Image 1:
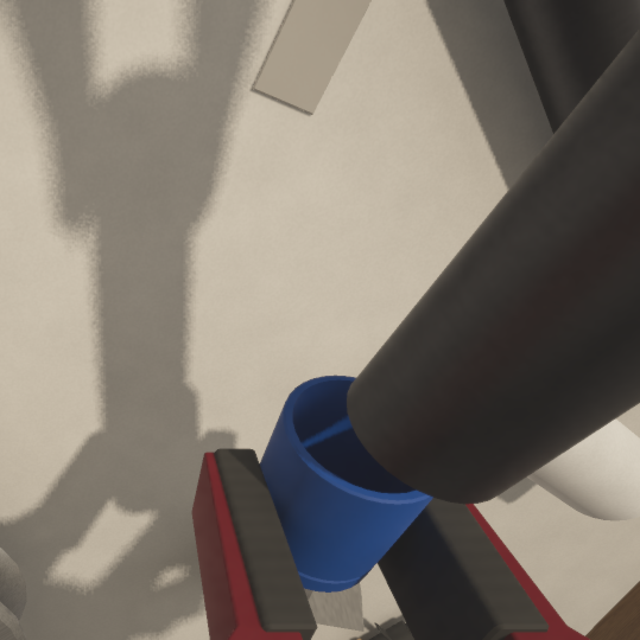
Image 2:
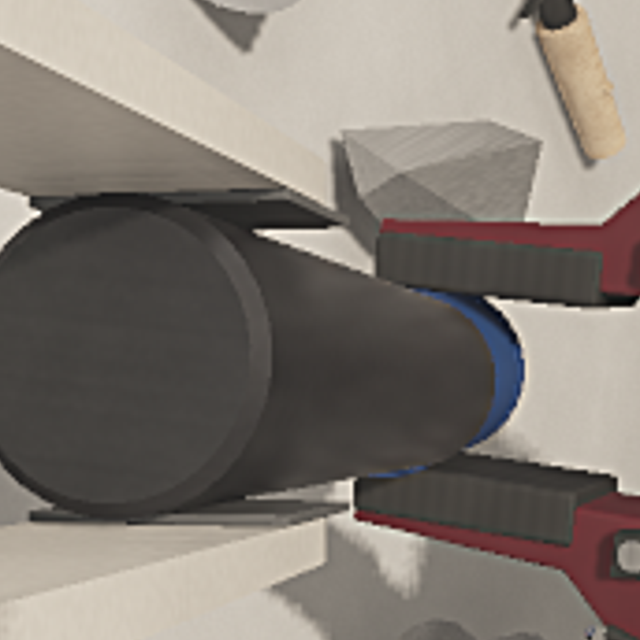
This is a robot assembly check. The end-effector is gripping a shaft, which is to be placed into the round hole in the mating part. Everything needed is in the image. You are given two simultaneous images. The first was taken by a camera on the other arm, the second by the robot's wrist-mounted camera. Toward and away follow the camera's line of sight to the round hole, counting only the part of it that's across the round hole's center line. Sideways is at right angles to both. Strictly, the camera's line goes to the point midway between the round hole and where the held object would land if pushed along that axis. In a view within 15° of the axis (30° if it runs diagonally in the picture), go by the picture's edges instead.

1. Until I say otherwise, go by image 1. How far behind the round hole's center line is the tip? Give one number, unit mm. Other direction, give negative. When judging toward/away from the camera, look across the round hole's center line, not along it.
-4

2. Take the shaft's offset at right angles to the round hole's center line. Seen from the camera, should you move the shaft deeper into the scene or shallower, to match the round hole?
Deeper

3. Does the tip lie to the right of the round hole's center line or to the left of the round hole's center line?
Right

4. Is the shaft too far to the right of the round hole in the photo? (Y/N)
Y

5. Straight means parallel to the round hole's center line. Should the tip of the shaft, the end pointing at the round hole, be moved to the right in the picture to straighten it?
Yes

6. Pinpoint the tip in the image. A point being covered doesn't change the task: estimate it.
[421, 433]

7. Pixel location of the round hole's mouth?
[364, 431]

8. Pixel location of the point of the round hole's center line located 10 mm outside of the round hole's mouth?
[386, 394]

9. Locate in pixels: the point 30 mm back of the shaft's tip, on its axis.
[575, 291]

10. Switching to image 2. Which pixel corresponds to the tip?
[411, 381]

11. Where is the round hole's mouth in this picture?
[379, 385]

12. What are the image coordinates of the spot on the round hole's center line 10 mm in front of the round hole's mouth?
[357, 391]

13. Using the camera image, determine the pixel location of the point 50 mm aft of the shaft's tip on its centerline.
[323, 373]

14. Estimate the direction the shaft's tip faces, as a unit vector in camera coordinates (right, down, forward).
[0.26, 0.00, 0.96]

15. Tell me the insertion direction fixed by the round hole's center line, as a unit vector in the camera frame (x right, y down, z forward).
[0.35, -0.09, 0.93]

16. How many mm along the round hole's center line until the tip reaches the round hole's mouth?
10 mm

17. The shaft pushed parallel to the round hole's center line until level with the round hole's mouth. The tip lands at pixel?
[430, 376]

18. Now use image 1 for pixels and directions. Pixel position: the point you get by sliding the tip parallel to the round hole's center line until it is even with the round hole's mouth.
[395, 468]
